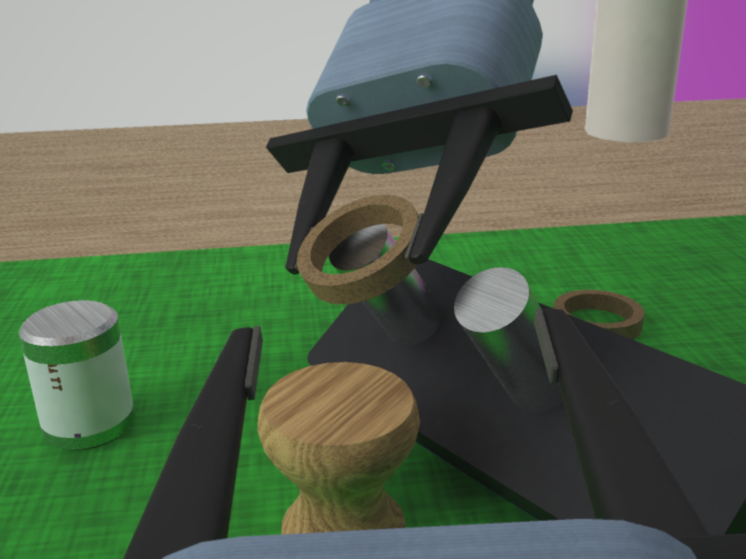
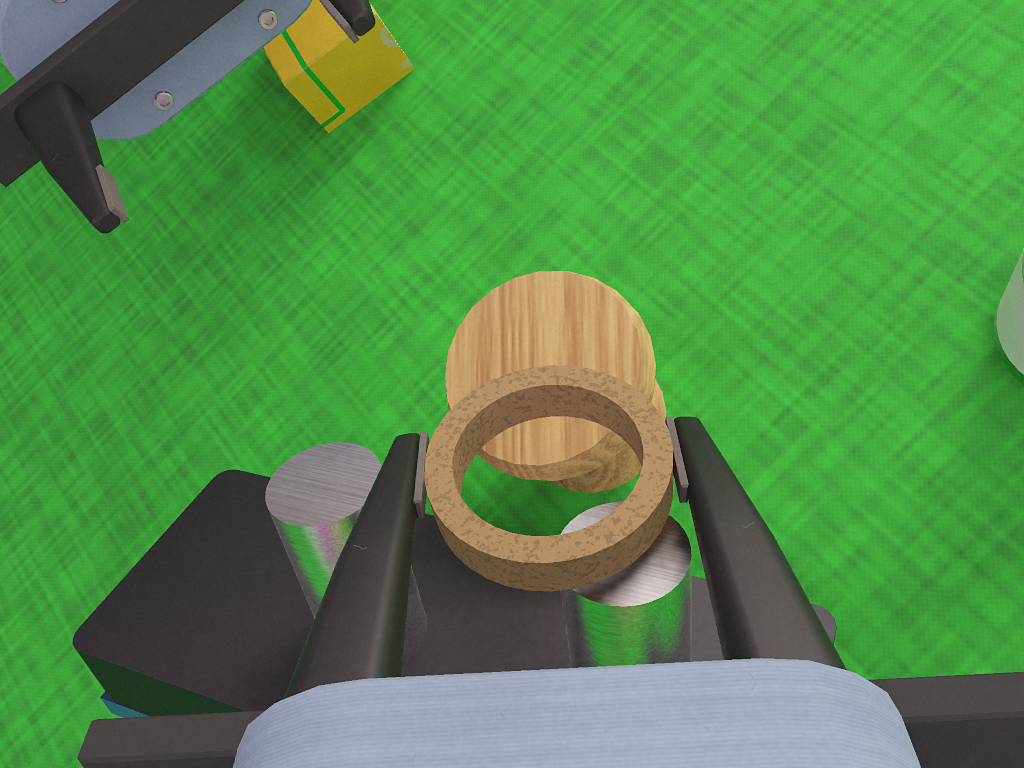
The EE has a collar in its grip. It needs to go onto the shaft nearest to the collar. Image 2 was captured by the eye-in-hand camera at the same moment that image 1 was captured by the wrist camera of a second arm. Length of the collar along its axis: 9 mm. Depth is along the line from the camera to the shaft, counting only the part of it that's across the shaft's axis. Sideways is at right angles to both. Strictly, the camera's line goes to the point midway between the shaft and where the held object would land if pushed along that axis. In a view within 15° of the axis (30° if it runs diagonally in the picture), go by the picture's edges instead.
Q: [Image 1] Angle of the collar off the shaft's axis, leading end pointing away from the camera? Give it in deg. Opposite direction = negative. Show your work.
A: If it were straight, the collar would be seen about 49° from end-on
It's seen about 55° from end-on
Its back end leans 55 - 49 = 6° away from the camera, so its leading end points toward the camera
Final answer: -6

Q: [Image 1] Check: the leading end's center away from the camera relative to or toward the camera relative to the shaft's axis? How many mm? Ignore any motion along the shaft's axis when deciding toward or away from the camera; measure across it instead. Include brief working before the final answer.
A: Image 1: leading end at (366, 257), shaft at (357, 244)
Image 2: leading end at (551, 486), shaft at (622, 551)
Let g be the gap along the axis, d the offset away from image 1's camera, and s the offset to the right in image 1
s ≈ -0.3 mm
In image 1 it looks -5.3 mm out along the axis: 0.77 g + 0.64 d = -5.3
In image 2 it looks 12.0 mm out along the axis: 0.65 g - 0.5 d - 0.57 s = 12.0
Solving: g = 6.1 mm, d = -15.7 mm
Final answer: 15.7 mm toward

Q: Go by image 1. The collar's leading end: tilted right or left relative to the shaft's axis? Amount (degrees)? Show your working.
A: Leading end at (366, 257)
10 mm back along its center line: (354, 235)
If it were straight, that would be at (352, 238)
The difference has a component of 3.3 px right
At about 3.11 px/mm, that's 3.3 / 3.11 = 1.1 mm
Its back end leans asin(1.1 / 10) = 6° that way, so its leading end points left
Final answer: 6° left
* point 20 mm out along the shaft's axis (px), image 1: (329, 206)
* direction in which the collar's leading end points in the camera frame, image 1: [0.40, 0.69, 0.60]
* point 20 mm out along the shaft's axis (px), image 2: (616, 466)
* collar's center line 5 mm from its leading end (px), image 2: (549, 468)
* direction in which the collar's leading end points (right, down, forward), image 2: [0.13, 0.68, 0.72]
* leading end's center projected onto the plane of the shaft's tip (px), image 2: (555, 509)
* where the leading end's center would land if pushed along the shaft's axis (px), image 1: (374, 268)

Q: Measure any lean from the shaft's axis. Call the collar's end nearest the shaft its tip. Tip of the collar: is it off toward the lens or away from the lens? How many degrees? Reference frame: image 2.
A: Away from the lens, 8°

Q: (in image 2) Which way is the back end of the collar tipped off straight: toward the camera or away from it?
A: The back end is tipped toward the camera.

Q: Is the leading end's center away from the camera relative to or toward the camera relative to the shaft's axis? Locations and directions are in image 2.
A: away

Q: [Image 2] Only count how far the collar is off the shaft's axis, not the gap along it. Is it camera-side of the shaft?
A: No.

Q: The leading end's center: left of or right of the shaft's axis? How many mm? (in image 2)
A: 11.0 mm left

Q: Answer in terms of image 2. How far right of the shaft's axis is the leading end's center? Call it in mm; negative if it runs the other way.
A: -11.0
